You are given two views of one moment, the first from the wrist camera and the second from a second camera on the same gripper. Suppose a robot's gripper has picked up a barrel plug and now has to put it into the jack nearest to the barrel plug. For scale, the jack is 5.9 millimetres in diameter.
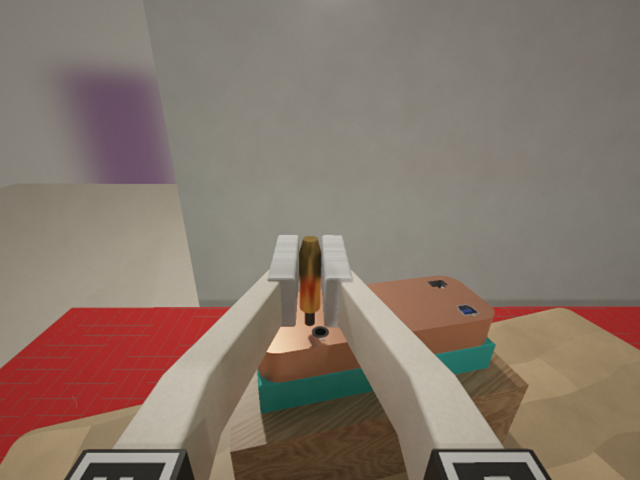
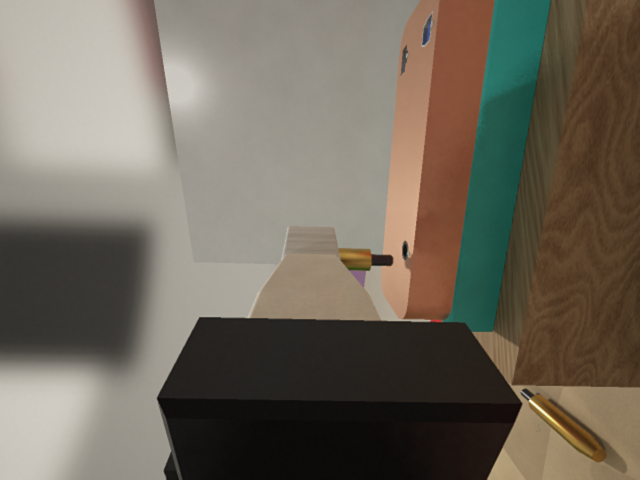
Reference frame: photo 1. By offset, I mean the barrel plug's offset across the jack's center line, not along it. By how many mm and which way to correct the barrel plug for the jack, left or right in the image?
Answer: 5.6 mm right
